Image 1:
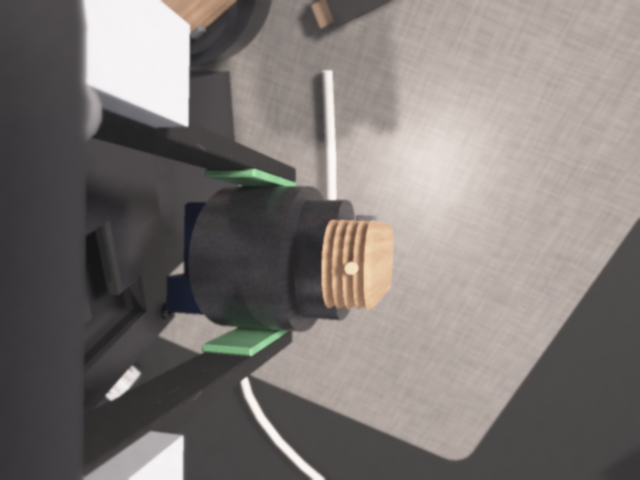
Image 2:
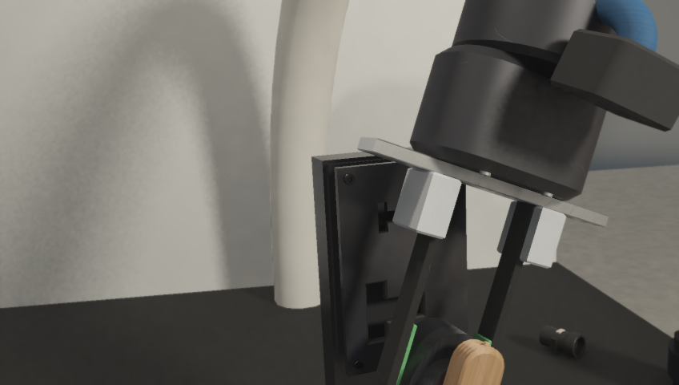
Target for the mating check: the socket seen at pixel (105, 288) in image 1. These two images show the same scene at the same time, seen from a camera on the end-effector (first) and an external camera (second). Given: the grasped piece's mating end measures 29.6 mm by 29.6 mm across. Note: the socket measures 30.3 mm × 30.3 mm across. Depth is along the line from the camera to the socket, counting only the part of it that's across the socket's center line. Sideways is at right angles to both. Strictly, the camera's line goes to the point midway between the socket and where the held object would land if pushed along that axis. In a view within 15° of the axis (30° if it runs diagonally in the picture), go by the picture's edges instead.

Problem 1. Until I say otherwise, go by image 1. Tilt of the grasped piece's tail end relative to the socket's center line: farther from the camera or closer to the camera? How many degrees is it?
closer, 3°
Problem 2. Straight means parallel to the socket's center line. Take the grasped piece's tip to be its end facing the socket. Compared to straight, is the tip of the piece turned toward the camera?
No
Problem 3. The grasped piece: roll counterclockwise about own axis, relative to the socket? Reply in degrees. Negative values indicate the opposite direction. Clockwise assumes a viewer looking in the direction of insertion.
-22
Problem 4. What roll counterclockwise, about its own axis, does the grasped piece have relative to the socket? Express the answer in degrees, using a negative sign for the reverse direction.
-22
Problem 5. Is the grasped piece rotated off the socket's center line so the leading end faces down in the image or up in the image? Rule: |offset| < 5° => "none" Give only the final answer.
none
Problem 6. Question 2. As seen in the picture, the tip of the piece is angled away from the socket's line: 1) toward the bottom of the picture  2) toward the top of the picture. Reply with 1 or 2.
1
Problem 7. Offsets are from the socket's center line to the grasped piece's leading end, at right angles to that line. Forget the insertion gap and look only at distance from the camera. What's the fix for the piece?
Move it toward the camera.
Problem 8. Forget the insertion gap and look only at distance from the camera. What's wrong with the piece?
Too far from the camera.
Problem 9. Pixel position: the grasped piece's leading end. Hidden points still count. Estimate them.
(192, 253)
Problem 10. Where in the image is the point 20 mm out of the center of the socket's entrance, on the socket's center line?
(178, 295)
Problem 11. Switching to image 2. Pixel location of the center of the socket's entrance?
(396, 309)
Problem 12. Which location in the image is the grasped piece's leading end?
(408, 364)
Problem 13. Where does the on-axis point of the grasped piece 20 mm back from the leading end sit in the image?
(428, 380)
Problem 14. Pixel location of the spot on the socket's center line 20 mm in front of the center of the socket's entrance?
(412, 323)
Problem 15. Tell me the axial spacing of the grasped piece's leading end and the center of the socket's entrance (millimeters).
13 mm
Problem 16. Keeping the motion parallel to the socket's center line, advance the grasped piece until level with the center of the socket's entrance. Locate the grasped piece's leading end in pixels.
(397, 353)
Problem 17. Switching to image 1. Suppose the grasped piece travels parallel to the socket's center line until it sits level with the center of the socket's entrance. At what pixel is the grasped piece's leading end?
(152, 250)
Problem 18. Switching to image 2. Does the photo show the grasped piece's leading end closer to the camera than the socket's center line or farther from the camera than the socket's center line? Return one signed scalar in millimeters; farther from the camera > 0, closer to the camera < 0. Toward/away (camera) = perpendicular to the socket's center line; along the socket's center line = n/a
+18
